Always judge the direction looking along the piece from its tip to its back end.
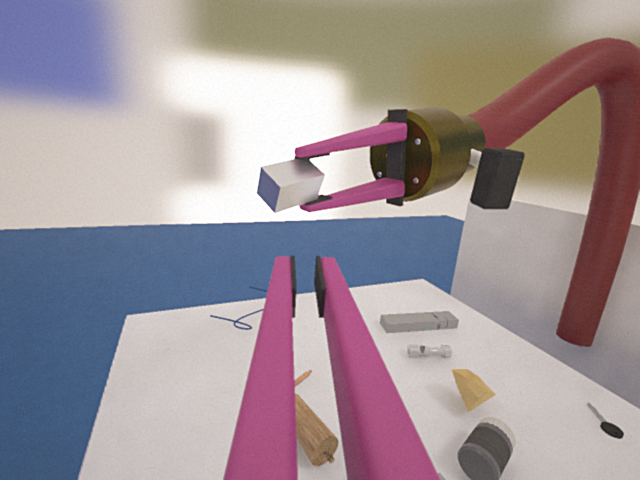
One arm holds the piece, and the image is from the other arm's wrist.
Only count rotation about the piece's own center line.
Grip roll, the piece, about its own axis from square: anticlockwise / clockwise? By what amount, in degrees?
Clockwise, 29 deg
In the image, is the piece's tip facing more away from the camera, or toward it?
Toward
